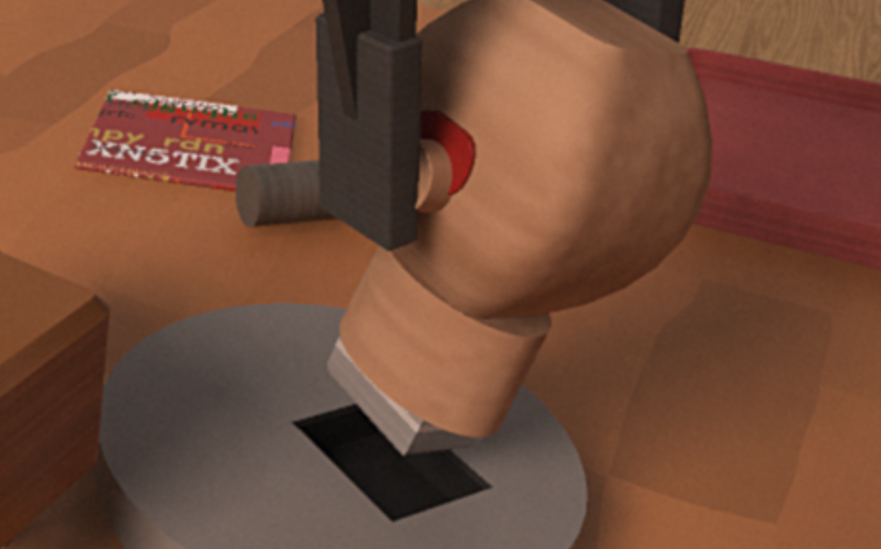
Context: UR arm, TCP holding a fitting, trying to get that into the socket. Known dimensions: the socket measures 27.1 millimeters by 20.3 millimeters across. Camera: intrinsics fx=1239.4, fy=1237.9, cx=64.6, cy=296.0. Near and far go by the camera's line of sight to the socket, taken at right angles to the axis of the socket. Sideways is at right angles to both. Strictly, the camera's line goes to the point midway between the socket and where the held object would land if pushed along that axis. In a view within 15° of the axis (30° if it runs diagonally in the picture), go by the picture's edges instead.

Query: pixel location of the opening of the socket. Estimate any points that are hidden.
[389, 453]
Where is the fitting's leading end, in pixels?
[399, 408]
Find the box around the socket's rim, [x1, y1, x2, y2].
[298, 397, 486, 517]
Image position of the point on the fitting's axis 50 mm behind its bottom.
[524, 160]
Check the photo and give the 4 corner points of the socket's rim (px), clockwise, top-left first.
[298, 423], [386, 397], [486, 485], [393, 517]
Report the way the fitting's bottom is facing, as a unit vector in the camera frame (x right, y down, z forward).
[-0.25, 0.82, 0.52]
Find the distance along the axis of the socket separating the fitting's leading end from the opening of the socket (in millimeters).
7.5 mm
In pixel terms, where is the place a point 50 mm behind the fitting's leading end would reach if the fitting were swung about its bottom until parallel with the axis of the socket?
[462, 151]
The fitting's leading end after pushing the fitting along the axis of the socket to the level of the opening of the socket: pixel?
[391, 441]
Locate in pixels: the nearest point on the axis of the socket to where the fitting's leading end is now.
[397, 420]
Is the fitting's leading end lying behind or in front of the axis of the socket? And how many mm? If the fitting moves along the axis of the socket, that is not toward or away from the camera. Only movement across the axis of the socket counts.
behind, 3.8 mm
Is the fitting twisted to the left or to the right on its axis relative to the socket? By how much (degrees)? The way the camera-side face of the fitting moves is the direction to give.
left, 2°
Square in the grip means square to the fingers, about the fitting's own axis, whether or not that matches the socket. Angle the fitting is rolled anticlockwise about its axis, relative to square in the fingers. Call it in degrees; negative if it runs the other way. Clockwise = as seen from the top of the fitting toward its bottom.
-2
